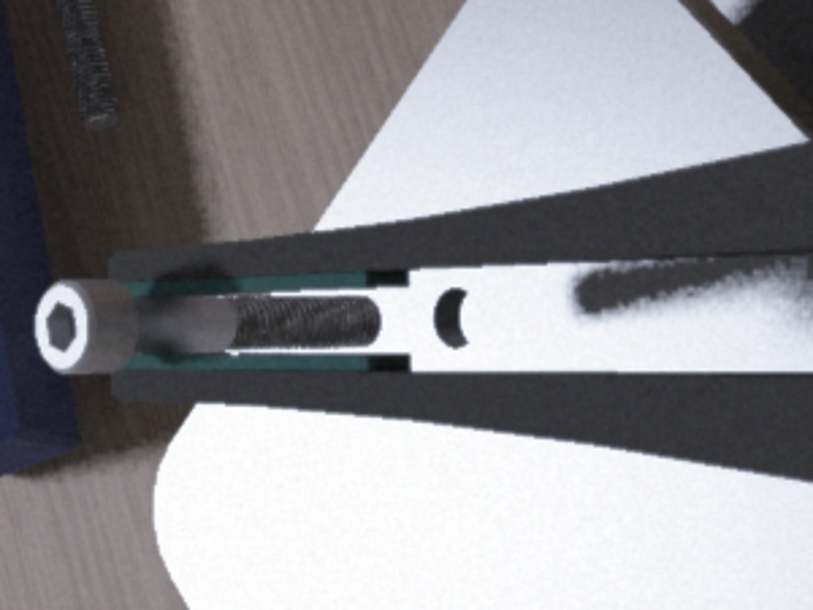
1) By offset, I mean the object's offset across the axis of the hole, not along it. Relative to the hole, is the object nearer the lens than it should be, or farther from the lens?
Nearer

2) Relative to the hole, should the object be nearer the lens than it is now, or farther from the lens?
Farther

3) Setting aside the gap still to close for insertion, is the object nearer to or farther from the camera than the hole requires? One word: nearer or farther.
nearer

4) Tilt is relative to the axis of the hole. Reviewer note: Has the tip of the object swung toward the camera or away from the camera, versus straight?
The tip has swung 2° away from the camera.

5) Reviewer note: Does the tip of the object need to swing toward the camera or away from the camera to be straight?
The tip needs to swing 2° toward the camera.
